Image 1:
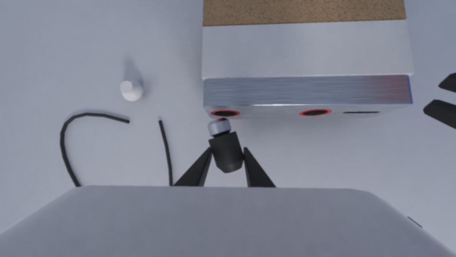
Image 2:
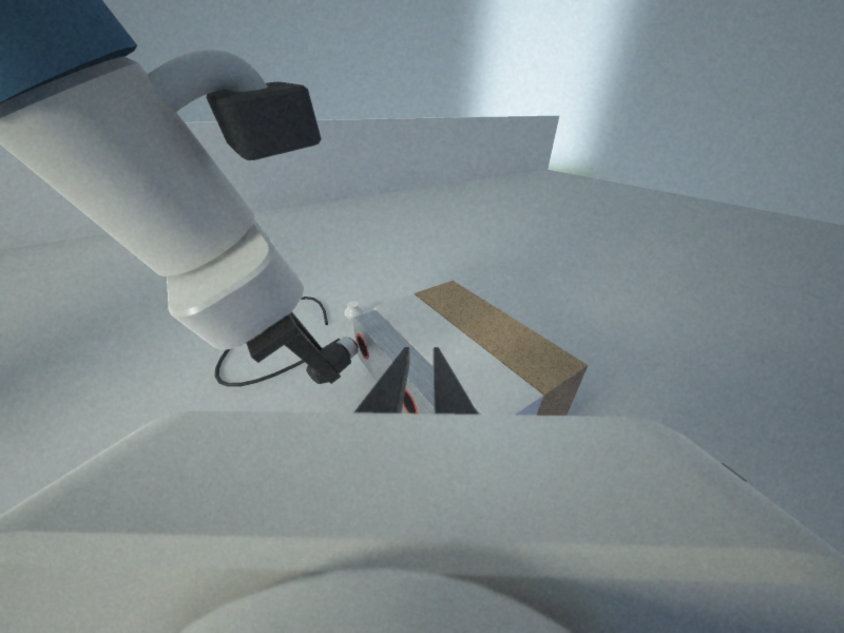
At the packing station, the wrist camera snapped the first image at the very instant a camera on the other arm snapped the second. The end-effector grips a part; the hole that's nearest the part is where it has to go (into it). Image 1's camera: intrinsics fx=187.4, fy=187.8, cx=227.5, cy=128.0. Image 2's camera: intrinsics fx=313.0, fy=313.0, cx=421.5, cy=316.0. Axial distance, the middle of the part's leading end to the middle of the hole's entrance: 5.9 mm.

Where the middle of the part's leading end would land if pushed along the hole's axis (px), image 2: [358, 340]

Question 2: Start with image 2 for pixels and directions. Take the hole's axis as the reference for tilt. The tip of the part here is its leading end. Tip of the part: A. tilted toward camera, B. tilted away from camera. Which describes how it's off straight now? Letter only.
B
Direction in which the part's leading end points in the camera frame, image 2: [0.61, -0.57, 0.56]
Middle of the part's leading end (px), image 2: [352, 343]
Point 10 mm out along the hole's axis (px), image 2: [352, 350]
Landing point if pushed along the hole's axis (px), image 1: [217, 113]

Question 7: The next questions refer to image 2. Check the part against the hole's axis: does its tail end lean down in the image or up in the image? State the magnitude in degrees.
Down, 18 degrees

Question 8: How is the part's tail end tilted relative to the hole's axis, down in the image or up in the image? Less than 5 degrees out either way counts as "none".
Down
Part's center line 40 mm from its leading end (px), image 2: [317, 373]
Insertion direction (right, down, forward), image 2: [0.82, -0.31, 0.47]
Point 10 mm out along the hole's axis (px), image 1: [225, 124]
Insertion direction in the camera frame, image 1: [0.00, -0.99, 0.16]

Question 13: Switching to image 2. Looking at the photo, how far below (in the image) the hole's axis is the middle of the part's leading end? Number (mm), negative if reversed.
-5.9

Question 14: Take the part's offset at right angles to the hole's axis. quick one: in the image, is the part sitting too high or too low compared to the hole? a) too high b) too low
a

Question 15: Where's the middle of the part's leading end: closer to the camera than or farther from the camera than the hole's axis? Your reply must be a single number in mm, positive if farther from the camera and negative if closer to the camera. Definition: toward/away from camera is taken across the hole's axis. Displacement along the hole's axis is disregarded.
+4.1

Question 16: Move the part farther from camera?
No
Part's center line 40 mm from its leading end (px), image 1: [231, 164]
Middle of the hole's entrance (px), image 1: [225, 113]
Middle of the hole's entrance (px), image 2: [362, 346]
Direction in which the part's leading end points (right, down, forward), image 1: [-0.31, -0.95, 0.01]
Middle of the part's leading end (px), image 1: [217, 119]

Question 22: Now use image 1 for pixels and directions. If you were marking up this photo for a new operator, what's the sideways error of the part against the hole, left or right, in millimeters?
Left, 7.1 mm

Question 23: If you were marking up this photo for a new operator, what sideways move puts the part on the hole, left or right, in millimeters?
Right, 7.1 mm
